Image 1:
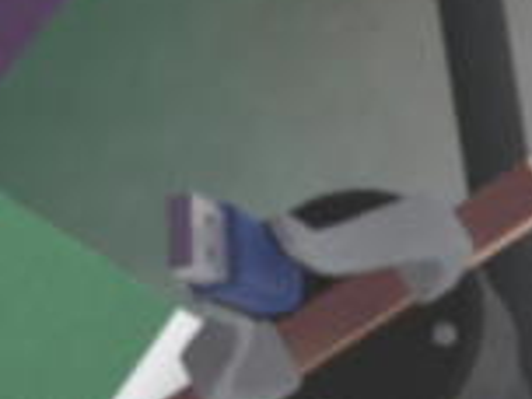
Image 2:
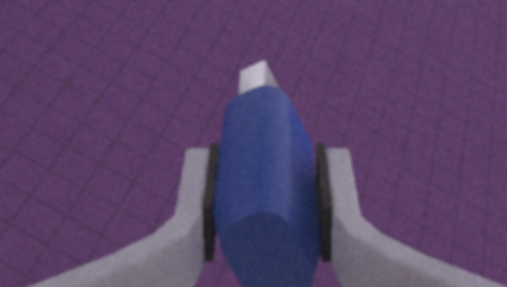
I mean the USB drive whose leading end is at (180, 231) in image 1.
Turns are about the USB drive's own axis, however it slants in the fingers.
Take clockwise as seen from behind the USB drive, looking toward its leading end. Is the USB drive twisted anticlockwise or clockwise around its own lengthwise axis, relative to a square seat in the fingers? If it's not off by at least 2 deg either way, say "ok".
Anticlockwise
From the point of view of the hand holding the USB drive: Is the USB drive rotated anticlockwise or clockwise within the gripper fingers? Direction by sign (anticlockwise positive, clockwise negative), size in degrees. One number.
26
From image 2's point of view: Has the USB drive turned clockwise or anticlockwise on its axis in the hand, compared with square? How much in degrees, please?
26 deg anticlockwise
